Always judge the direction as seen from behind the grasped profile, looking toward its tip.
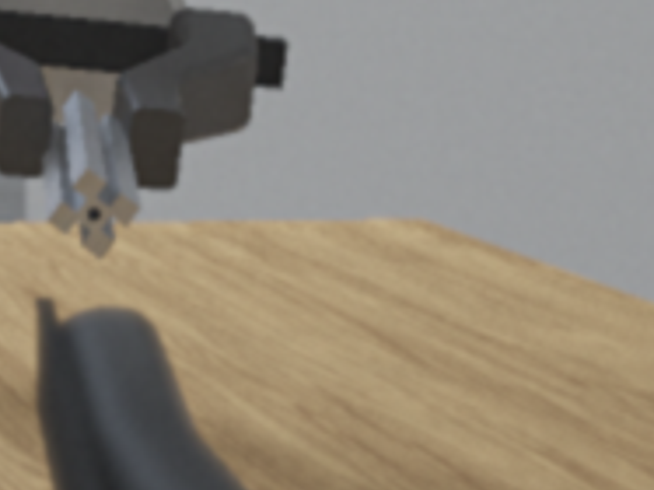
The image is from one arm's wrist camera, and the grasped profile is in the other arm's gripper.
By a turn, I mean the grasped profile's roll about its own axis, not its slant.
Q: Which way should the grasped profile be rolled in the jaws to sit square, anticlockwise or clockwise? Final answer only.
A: Clockwise
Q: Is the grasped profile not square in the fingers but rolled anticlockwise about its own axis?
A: Yes
